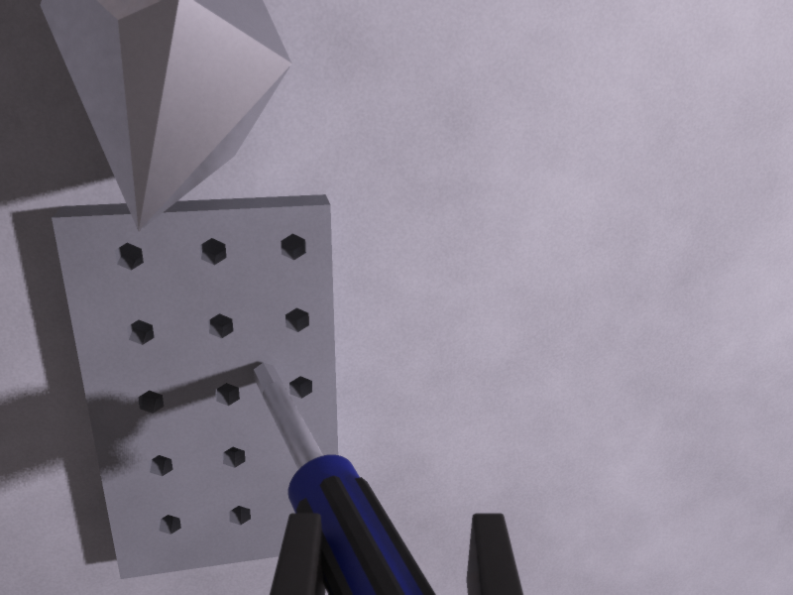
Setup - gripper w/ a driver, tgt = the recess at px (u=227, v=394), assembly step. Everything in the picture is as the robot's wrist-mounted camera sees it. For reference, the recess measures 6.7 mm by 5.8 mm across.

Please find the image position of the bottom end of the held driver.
(263, 371)

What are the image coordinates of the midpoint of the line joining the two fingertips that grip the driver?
(396, 549)

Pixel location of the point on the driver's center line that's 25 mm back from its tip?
(293, 428)

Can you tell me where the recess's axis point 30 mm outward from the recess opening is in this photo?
(225, 465)

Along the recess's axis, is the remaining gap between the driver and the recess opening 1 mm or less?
Yes

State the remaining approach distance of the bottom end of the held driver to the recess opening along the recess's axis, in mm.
0.7 mm

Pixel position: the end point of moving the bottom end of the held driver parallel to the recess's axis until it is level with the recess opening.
(263, 370)

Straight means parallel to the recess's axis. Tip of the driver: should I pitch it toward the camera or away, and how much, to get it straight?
Away, 4°

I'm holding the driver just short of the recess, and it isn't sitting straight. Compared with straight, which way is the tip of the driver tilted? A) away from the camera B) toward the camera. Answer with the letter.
B

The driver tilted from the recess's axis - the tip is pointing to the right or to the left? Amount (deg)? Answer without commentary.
13° left

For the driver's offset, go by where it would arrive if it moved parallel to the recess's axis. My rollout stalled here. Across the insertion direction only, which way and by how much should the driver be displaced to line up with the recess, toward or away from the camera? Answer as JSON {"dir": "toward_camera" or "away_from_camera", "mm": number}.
{"dir": "away_from_camera", "mm": 6.5}
